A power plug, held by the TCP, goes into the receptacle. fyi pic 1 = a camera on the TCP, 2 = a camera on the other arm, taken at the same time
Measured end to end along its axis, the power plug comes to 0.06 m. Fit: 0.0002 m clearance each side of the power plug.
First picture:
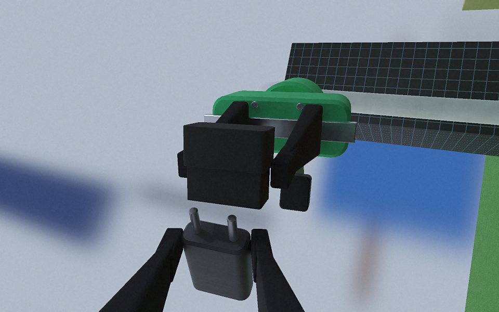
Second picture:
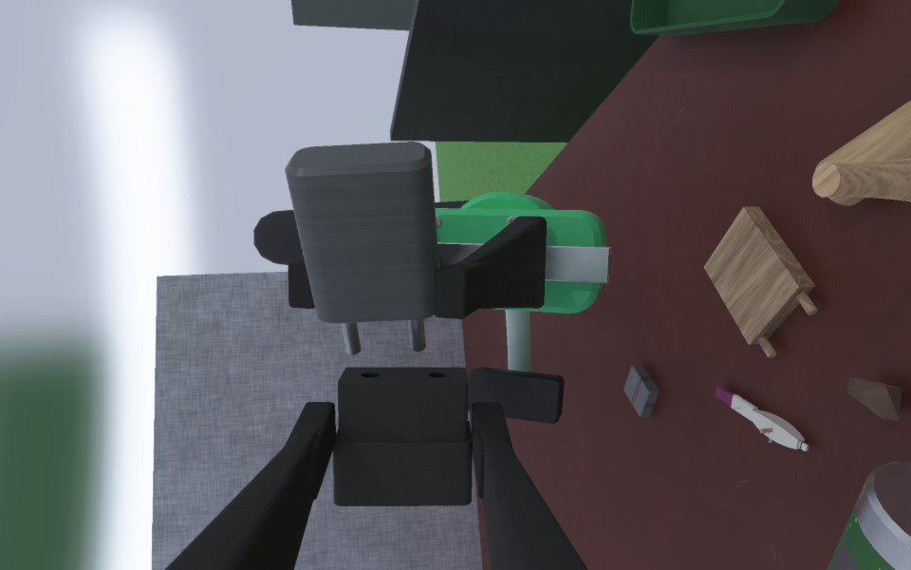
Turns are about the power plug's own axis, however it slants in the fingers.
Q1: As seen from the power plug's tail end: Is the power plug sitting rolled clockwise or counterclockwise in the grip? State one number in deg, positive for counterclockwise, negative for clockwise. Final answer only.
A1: 17
